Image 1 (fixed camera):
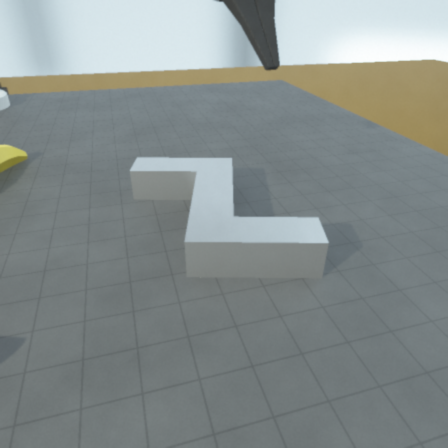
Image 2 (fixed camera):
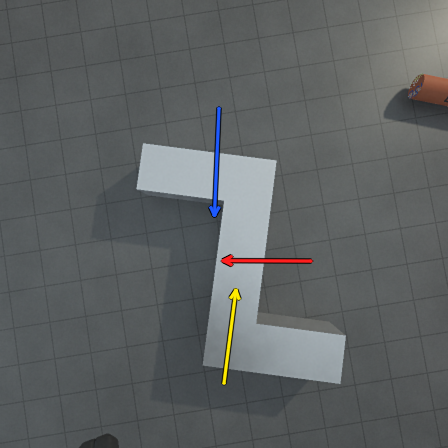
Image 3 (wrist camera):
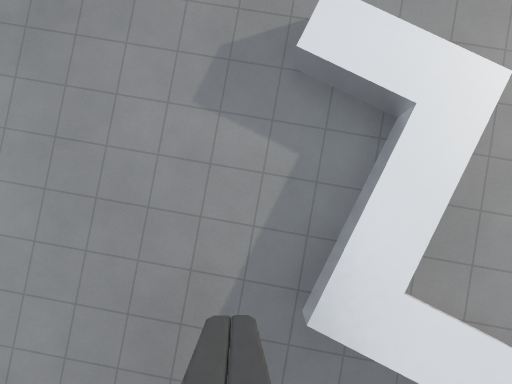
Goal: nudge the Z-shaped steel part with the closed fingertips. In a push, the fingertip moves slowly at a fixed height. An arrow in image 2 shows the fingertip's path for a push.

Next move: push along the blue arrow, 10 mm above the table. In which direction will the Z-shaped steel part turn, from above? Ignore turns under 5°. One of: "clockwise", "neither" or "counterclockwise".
counterclockwise
